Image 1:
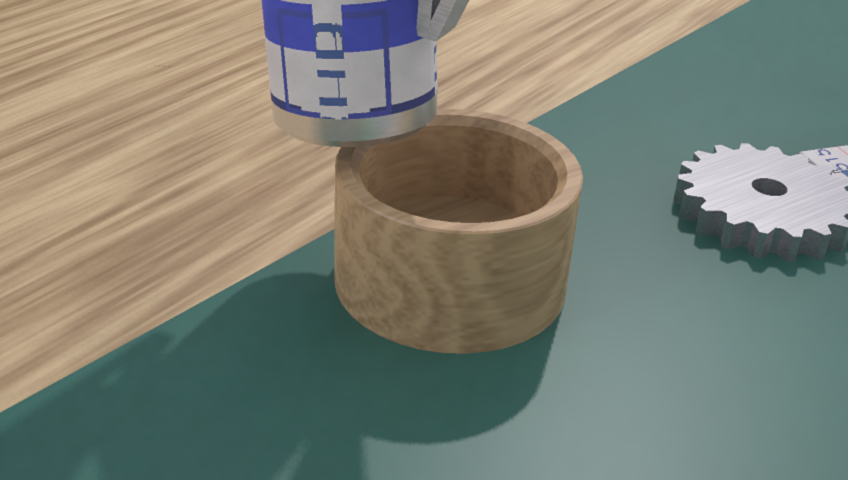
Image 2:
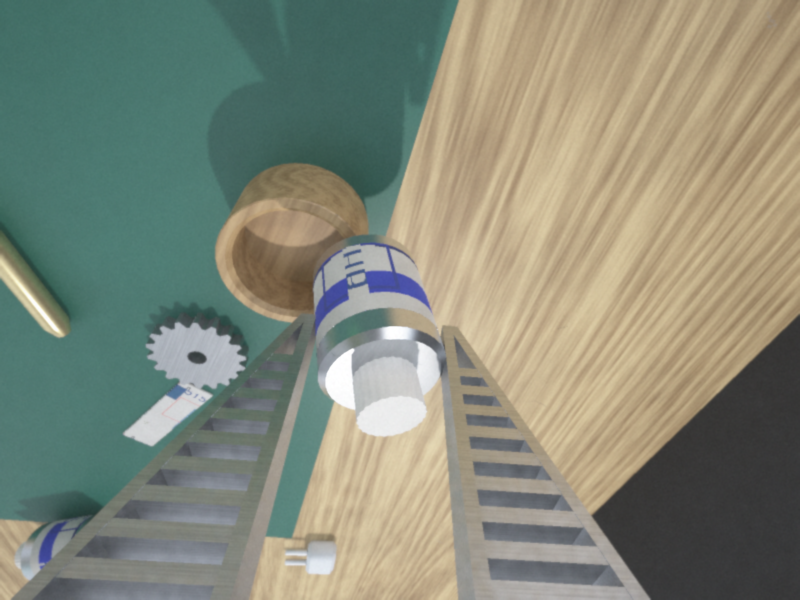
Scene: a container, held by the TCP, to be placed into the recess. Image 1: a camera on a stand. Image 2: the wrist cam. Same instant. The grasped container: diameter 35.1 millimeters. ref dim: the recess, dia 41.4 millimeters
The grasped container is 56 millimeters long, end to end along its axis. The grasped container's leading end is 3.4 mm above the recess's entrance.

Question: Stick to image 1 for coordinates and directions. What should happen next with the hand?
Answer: Tilt the container's rear end 5° right and 7° closer to the camera, pivoting on its leading end. Shift the container 22.0 mm right and 11.0 mm closer to the camera. Then slide it straight in.
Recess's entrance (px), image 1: x=459, y=164
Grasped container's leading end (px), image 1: x=356, y=120
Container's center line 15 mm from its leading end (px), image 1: x=352, y=52
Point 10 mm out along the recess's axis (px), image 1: x=462, y=121
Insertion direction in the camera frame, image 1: [-0.05, 0.83, 0.55]
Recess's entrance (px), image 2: x=293, y=267
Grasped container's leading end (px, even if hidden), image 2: x=365, y=273
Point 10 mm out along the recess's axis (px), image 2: x=288, y=284
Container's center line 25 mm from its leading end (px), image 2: x=375, y=326
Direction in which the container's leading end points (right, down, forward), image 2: [-0.18, -0.67, 0.72]
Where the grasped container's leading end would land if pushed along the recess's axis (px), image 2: x=365, y=268
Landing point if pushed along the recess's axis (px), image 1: x=356, y=134
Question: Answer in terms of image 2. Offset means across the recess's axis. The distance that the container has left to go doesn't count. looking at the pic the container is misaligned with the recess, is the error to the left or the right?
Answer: to the right
